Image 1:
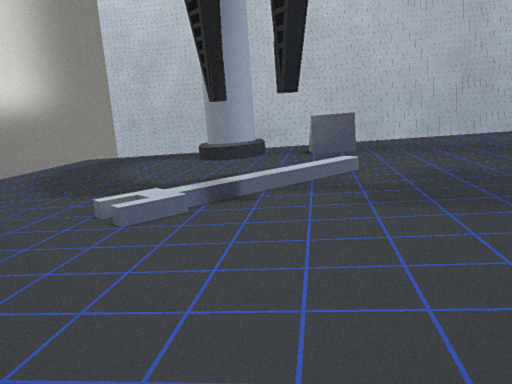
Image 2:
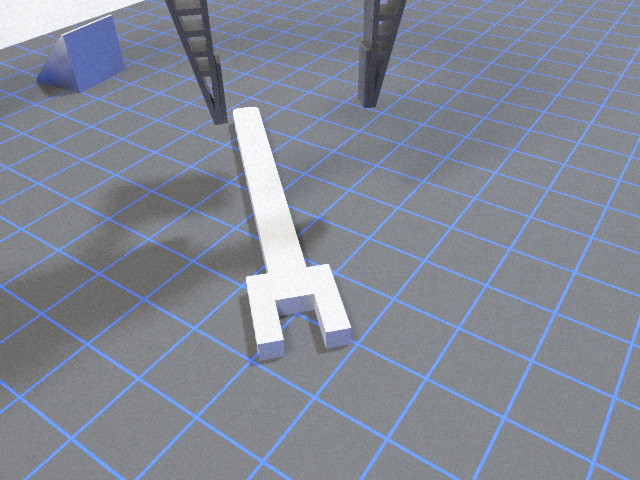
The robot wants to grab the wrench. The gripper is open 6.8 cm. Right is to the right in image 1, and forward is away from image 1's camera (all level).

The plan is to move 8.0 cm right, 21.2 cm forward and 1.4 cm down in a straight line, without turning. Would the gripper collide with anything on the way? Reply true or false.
false
